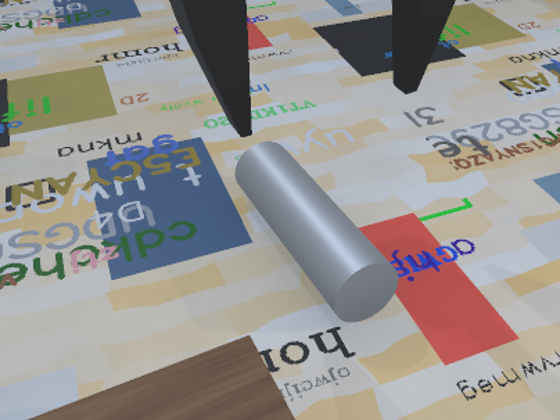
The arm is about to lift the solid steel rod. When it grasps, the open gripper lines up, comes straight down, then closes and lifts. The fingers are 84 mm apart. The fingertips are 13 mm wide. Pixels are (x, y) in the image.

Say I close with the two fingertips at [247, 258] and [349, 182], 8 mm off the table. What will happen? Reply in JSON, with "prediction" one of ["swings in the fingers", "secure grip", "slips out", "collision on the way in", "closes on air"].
{"prediction": "swings in the fingers"}
